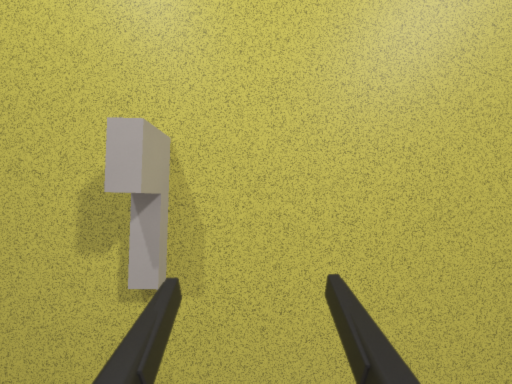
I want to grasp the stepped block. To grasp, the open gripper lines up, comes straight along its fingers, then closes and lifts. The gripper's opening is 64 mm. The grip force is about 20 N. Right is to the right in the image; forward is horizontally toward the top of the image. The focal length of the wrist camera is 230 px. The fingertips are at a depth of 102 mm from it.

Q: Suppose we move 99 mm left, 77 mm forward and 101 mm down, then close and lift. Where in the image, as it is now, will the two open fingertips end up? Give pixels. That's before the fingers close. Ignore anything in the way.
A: (103, 154) and (176, 153)

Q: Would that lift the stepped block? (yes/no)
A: yes

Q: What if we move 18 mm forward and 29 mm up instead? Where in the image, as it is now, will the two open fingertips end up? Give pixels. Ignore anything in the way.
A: (153, 267) and (353, 263)

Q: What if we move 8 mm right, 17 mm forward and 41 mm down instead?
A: (214, 233) and (317, 231)

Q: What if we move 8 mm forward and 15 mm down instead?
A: (190, 259) and (315, 257)

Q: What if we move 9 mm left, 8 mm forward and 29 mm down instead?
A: (180, 252) and (293, 250)

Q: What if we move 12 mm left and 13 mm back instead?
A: (152, 318) and (298, 315)

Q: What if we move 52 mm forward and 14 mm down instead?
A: (190, 173) and (316, 171)

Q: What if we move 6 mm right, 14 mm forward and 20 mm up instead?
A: (181, 270) and (360, 266)

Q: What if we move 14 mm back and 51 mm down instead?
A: (204, 279) and (301, 277)
